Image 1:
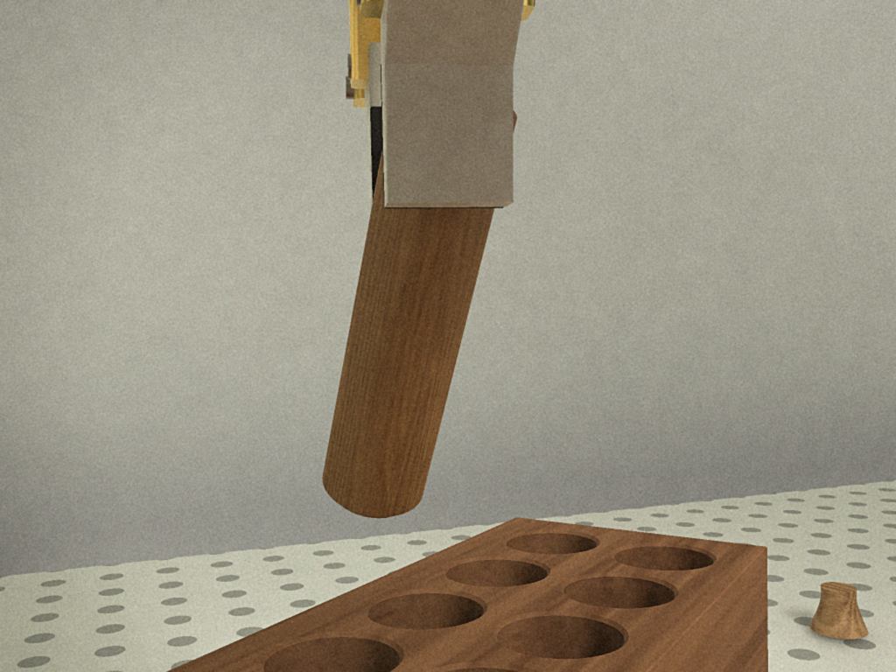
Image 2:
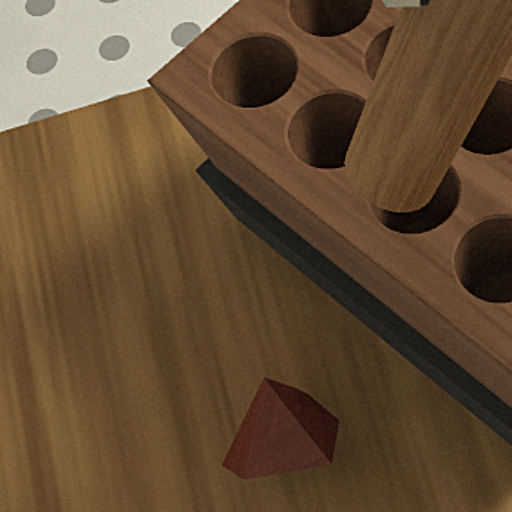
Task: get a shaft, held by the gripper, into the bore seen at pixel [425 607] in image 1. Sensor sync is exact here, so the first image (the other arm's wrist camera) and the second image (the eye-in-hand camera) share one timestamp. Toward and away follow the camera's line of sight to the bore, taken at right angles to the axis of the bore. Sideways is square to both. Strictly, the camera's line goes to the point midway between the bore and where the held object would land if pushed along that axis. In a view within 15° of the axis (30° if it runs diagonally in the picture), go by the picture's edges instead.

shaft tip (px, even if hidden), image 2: [388, 179]
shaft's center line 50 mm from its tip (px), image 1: [421, 262]
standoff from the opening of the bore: 24 mm
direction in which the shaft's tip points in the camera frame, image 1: [-0.21, 0.87, 0.45]
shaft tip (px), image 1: [371, 491]
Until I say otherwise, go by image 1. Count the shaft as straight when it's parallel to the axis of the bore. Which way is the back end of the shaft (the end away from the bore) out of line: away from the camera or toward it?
Toward it
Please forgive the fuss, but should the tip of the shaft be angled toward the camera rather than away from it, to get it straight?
Yes
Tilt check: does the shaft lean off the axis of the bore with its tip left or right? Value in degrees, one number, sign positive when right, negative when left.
-11
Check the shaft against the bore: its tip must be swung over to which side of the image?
Right
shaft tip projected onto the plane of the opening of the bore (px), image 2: [408, 228]
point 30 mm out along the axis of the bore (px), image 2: [388, 121]
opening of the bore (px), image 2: [413, 191]
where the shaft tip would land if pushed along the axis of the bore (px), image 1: [373, 610]
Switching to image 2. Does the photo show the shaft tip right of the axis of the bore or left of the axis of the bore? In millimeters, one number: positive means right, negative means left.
-4
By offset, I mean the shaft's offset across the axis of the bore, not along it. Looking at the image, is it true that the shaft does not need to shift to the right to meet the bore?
No
